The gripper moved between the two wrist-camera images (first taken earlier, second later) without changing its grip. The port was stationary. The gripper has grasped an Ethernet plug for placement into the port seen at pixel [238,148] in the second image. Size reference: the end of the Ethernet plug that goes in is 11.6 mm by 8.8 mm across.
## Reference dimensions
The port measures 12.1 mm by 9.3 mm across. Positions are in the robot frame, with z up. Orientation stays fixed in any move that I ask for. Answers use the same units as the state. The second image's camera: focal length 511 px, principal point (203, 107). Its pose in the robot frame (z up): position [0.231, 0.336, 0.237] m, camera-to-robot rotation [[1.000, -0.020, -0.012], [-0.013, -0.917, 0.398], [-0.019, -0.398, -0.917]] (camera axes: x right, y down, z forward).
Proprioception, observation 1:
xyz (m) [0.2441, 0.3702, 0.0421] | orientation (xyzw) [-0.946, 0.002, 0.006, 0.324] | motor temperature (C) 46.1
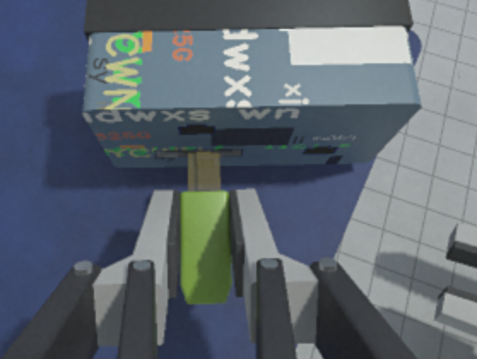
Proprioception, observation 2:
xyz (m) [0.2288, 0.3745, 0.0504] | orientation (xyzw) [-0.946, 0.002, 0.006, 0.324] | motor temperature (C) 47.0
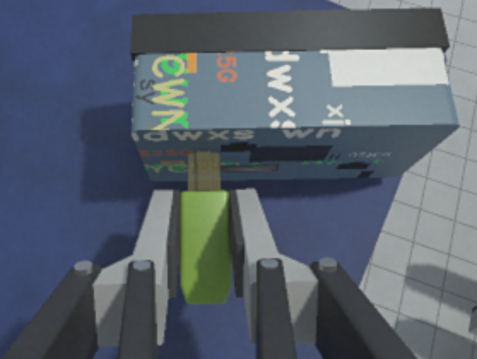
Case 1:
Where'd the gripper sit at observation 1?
[0.2441, 0.3702, 0.0421]
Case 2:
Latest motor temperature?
47.0 C
